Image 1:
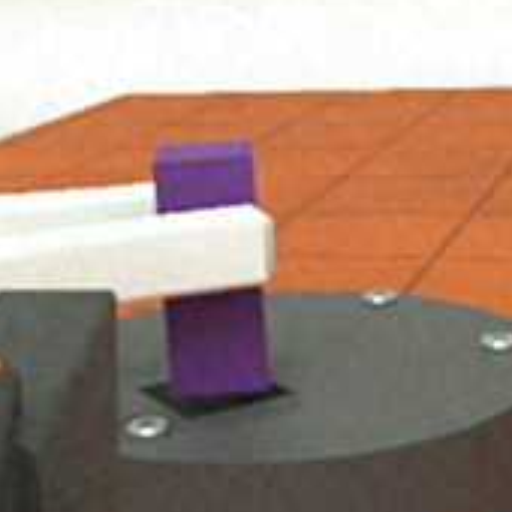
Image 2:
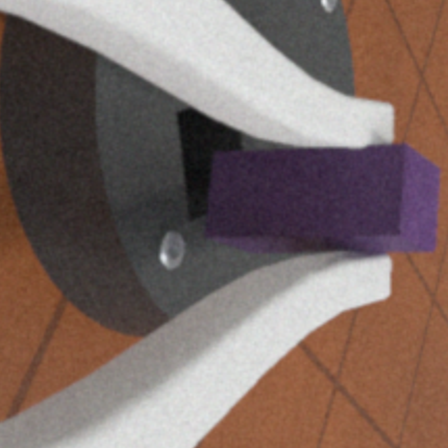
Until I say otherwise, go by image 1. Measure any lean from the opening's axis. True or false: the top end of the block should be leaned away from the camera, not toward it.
False

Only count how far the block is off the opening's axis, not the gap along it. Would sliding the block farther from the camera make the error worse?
No

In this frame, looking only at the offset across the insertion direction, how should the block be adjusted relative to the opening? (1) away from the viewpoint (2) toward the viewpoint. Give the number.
1

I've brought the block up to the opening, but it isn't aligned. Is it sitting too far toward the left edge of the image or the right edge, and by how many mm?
The right edge, 1 mm

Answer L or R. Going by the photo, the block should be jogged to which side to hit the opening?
L
